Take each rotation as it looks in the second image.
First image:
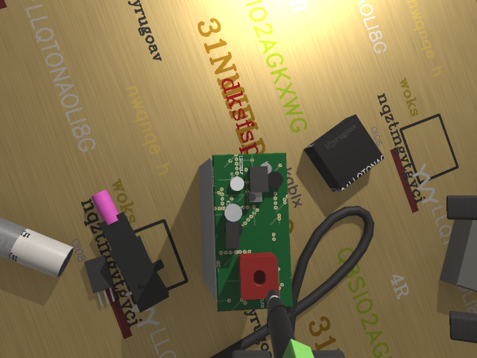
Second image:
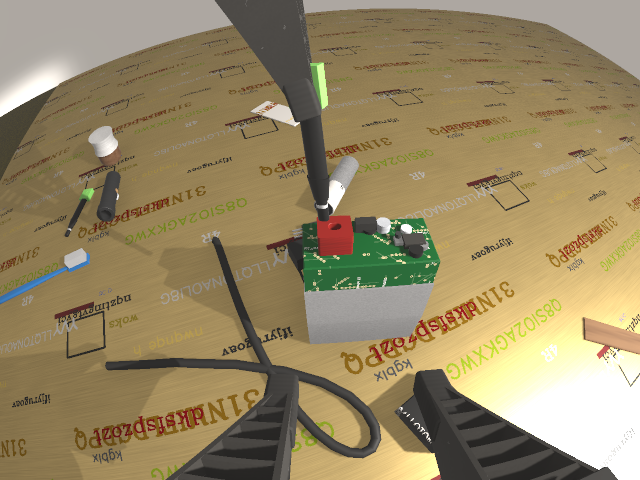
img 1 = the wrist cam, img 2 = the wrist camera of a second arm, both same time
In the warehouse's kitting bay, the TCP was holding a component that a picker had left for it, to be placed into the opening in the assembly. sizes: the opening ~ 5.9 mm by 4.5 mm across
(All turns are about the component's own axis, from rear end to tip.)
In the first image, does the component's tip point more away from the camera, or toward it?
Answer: Away

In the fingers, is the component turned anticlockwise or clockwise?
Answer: Clockwise
